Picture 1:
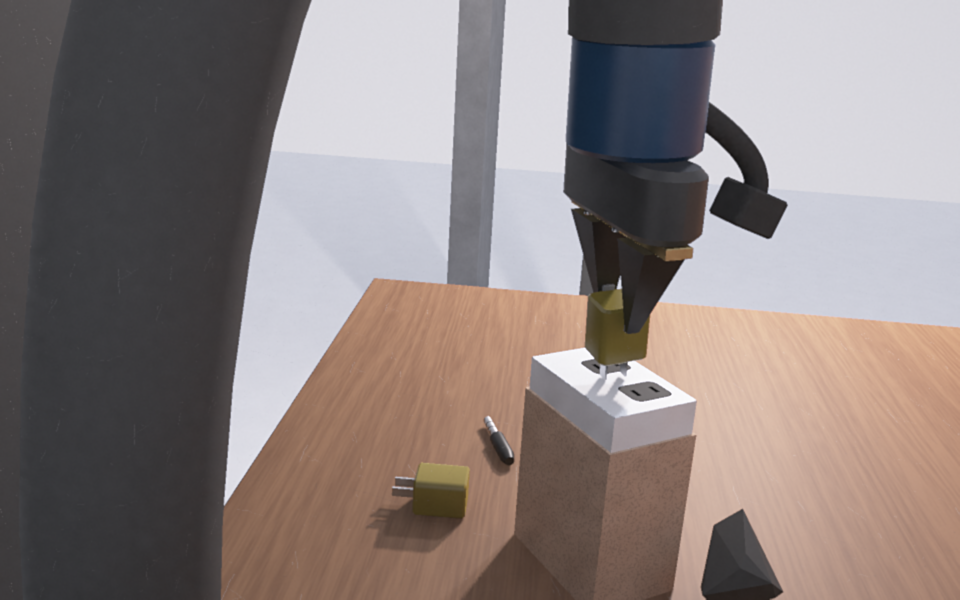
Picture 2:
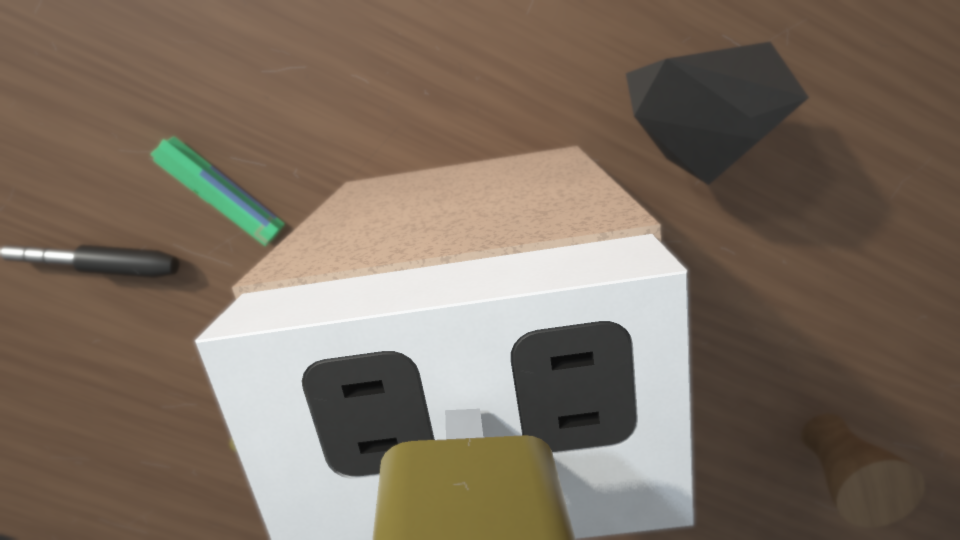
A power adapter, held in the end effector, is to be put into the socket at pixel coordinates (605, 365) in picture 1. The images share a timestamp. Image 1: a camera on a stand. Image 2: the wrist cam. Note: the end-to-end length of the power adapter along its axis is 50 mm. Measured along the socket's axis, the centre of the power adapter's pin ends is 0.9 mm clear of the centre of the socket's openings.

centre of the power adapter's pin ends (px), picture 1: (613, 376)
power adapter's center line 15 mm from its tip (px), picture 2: (467, 503)
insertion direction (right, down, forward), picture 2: [0.00, -0.36, 0.93]
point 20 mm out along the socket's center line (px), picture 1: (609, 334)
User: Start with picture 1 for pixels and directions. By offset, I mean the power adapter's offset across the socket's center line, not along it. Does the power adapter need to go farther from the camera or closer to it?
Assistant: Farther from the camera, by 17 mm.
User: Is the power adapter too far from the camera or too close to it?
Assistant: Too close to the camera, by 17 mm.
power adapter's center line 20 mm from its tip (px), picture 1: (615, 345)
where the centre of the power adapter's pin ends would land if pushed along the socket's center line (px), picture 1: (613, 377)
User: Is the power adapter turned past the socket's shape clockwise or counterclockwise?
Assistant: clockwise
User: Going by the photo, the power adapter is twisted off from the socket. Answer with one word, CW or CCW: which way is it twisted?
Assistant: CW
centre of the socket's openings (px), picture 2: (370, 418)
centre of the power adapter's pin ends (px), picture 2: (462, 438)
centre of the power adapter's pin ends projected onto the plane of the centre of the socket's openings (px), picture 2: (463, 435)
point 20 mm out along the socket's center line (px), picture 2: (346, 498)
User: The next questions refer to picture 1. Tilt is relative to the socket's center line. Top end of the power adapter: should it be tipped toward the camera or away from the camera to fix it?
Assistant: away
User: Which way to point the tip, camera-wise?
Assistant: Toward the camera.
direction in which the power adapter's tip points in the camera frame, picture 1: [-0.01, 0.90, 0.44]
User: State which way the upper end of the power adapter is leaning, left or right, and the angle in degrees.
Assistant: Left, 2 degrees
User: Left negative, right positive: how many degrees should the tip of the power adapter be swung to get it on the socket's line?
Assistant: -2°
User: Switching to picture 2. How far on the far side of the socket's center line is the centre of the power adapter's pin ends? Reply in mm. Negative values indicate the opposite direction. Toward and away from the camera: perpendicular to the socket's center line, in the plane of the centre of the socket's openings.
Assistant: +1
